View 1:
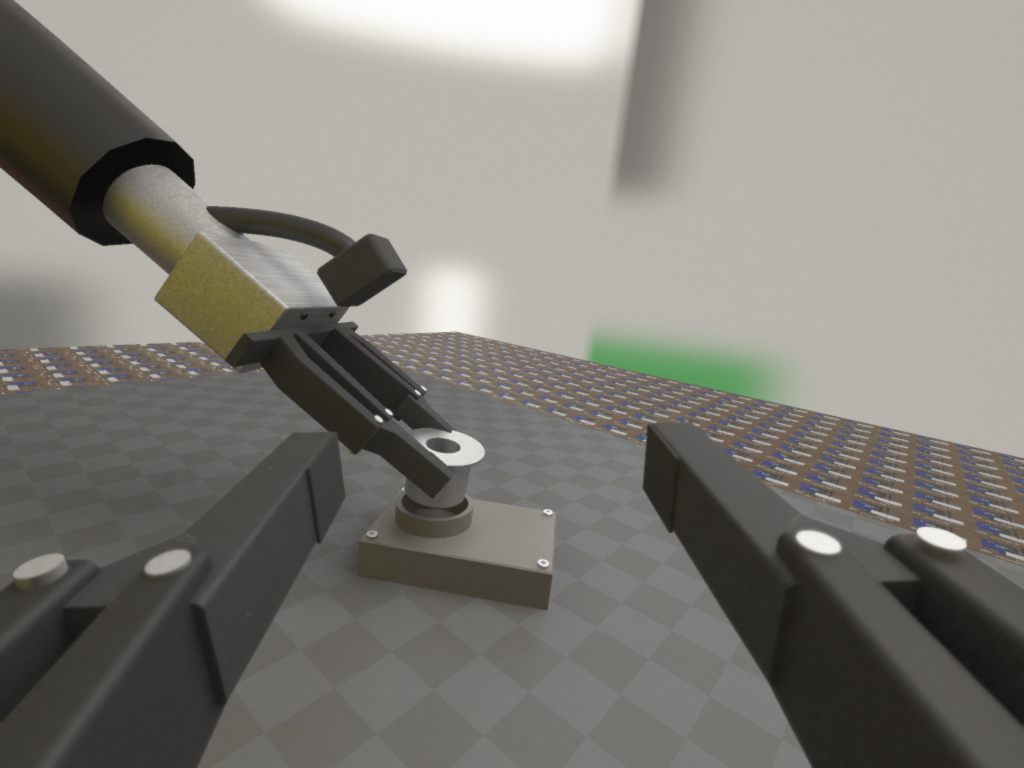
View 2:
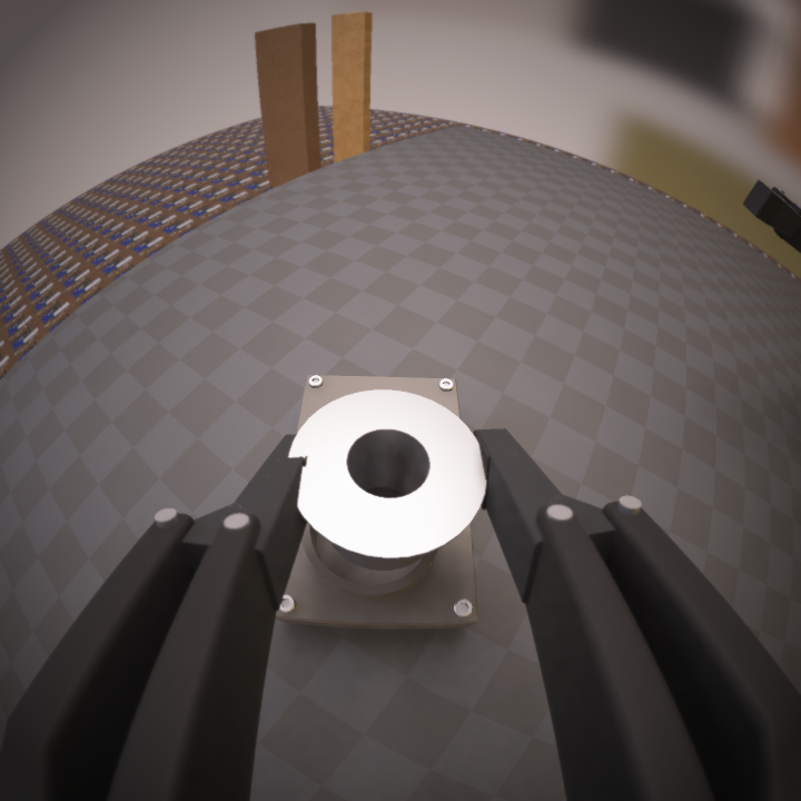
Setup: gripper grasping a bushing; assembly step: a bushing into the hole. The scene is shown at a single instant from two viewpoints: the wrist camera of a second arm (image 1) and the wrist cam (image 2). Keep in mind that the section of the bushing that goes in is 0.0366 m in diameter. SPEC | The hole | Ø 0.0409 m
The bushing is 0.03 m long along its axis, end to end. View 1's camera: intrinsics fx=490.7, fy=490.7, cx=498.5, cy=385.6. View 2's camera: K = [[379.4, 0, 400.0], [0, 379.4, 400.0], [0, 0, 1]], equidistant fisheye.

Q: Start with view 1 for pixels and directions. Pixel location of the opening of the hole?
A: (435, 501)
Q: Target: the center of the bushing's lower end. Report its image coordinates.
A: (435, 490)
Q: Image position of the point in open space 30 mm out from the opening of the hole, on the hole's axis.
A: (438, 455)
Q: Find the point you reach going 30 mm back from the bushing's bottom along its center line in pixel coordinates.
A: (443, 445)
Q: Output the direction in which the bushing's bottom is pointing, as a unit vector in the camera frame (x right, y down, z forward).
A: [-0.19, 0.94, 0.29]
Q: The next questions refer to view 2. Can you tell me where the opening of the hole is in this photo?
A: (370, 525)
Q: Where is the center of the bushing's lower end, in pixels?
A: (382, 515)
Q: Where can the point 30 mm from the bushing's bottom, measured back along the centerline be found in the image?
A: (388, 462)
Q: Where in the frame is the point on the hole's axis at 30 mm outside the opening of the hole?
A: (368, 488)
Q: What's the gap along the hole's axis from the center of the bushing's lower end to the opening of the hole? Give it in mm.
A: 9 mm
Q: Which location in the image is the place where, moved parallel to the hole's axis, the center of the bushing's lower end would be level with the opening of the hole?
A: (382, 524)
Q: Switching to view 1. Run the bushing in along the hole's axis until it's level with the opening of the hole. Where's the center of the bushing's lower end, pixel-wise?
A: (434, 504)
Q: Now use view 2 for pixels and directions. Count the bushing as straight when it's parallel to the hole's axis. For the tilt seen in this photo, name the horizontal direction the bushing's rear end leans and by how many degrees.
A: Right, 3°
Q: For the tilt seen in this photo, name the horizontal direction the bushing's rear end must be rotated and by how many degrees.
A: Left, 3°
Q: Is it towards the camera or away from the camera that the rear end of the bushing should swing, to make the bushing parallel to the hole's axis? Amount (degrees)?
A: Towards, 6°
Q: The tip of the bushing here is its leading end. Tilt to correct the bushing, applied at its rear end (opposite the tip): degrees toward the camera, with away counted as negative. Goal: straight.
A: 6°
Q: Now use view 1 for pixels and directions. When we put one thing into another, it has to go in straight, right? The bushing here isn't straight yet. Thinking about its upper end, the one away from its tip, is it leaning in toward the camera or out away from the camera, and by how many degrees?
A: In toward the camera, 4 degrees.
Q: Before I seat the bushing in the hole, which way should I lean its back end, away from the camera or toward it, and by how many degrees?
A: Away from the camera, by 4 degrees.
